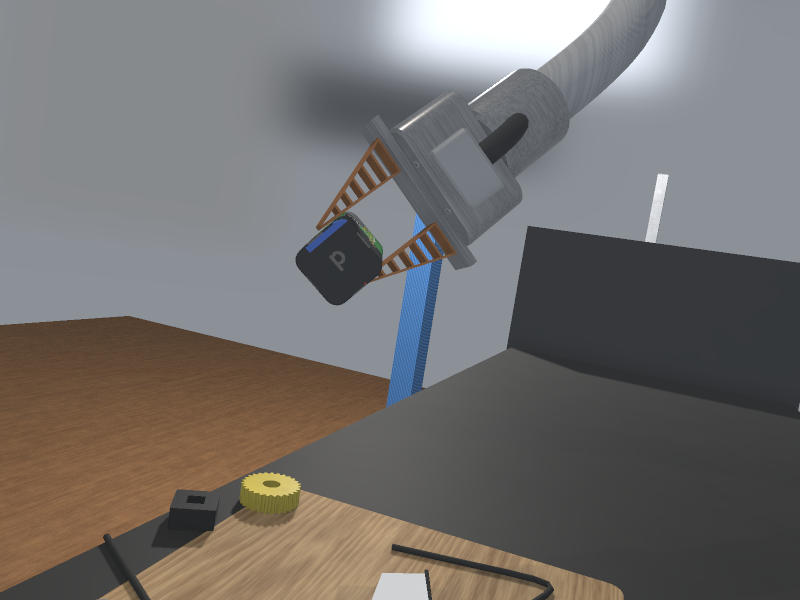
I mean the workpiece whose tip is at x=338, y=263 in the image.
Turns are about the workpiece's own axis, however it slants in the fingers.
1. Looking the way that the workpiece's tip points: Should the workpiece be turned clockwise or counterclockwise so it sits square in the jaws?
counterclockwise
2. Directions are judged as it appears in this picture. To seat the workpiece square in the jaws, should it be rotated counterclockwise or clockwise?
clockwise
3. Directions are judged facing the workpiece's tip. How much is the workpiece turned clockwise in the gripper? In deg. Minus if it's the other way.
-5
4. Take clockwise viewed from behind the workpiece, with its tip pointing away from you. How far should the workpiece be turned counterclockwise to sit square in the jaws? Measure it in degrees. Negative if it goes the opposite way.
5
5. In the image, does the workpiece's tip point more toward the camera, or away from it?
toward
